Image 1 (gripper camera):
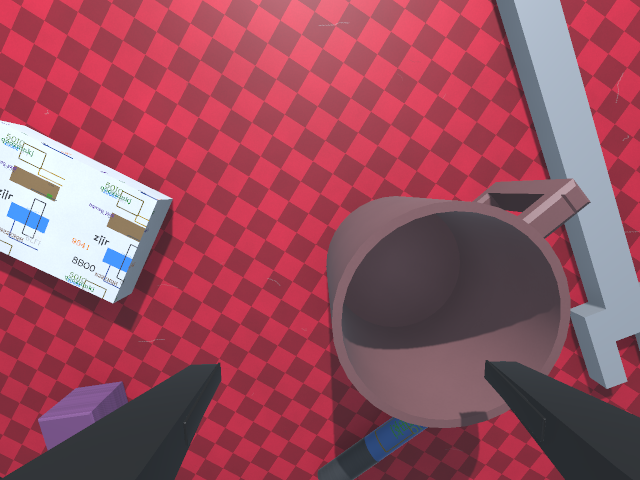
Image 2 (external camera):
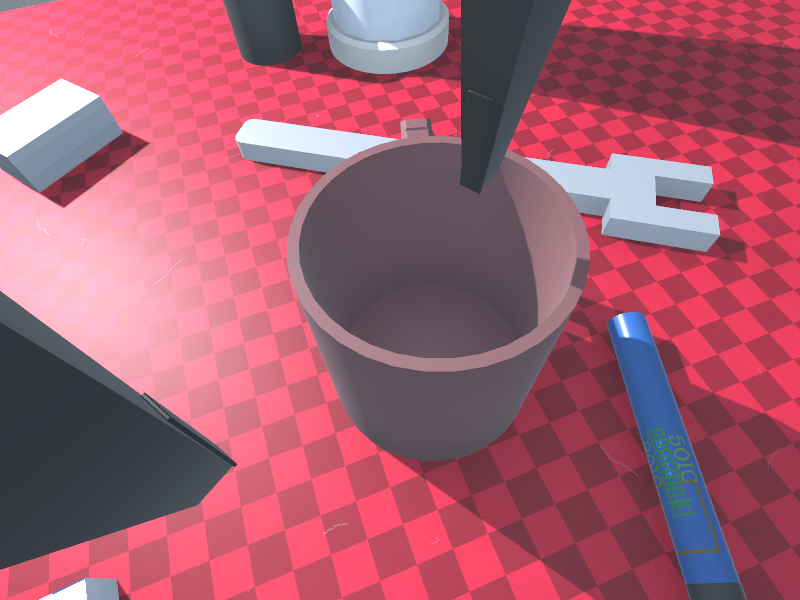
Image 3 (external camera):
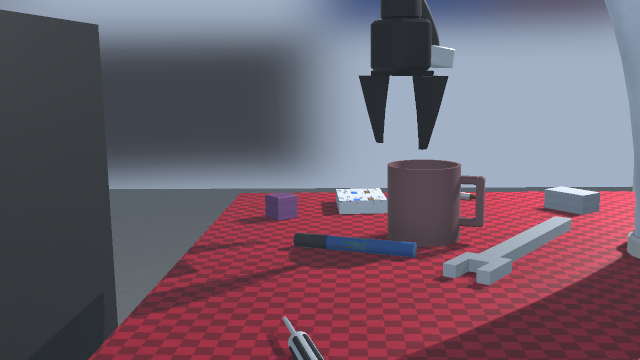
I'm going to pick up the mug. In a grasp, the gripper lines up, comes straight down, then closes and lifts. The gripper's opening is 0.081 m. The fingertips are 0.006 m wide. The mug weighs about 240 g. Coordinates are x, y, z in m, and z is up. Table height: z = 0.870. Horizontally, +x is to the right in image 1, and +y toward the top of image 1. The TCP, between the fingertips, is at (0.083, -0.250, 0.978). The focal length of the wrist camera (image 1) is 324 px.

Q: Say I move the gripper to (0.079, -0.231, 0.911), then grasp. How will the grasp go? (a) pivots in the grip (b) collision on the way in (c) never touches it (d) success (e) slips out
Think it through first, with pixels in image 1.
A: Open fingertips: (251, 262) and (413, 260)
Their height above the table: 0.041 m
Way in: clear.
The fingers overlap it by 0.047 m from their tips.
Width at the pads: 0.005 m
Once gripped, the pads press on it head-on.
Weight: about 240 g
Center of mass: (419, 274), 0.045 m horizontally from the middle of where it's gripped
The pads can hold that.
Answer: d

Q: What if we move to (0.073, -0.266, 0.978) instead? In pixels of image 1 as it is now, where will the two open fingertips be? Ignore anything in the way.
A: (192, 418) and (449, 415)

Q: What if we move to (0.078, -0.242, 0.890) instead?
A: (257, 273) and (399, 272)
